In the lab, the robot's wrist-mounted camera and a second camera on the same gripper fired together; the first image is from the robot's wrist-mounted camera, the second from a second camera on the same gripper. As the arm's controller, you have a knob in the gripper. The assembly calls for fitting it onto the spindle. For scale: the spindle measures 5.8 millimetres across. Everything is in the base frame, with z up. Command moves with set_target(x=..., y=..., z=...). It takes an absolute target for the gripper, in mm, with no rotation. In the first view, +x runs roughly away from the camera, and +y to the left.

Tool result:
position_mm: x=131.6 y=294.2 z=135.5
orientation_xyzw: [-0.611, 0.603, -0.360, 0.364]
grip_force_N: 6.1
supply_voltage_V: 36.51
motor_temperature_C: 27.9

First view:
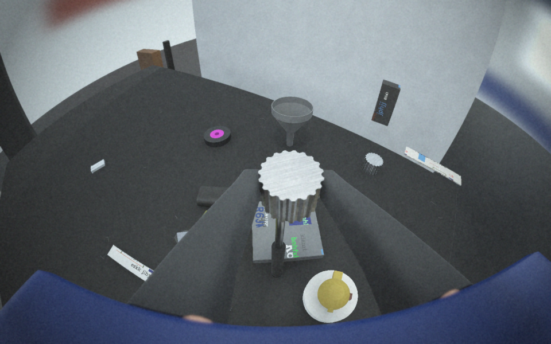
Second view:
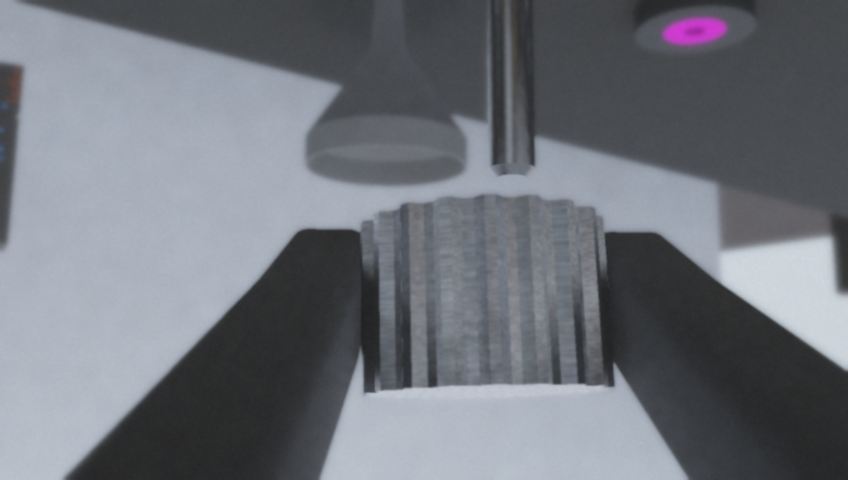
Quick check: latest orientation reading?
[-0.611, 0.603, -0.360, 0.364]
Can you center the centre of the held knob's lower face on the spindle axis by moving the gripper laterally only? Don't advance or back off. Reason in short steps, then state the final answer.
Now at x=131.6 y=294.2 z=135.5
Move by x=0.0 y=3.8 z=0.0
x: 131.6 + 0.0 = 131.6
y: 294.2 + 3.8 = 298.0
z: 135.5 + 0.0 = 135.5
=> set_target(x=131.6, y=298.0, z=135.5)
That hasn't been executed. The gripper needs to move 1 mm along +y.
set_target(x=131.6, y=295.2, z=135.5)
